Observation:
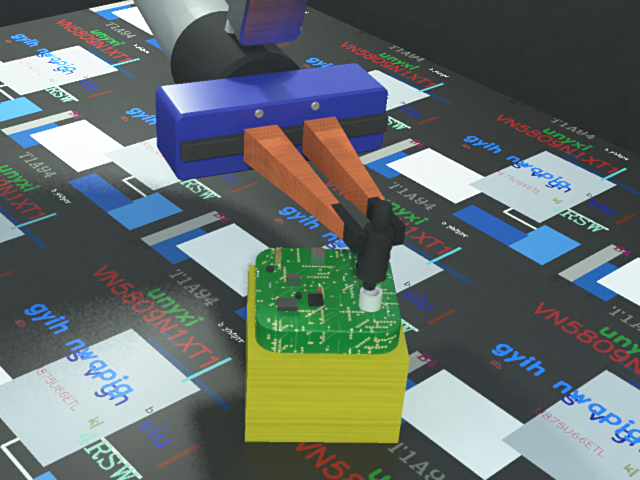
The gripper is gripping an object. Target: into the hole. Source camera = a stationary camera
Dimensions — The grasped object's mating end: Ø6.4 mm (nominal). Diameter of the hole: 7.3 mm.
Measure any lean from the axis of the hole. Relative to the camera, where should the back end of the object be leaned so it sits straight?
Toward the camera
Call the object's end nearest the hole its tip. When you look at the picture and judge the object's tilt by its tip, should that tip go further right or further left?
The tip should go further right.
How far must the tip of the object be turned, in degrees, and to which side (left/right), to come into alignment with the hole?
3.5 degrees, right
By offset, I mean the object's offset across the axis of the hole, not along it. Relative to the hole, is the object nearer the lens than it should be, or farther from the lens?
Farther
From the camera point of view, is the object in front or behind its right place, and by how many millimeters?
Behind, 2.7 mm
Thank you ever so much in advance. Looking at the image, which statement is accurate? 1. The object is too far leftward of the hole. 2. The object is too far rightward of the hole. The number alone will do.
1
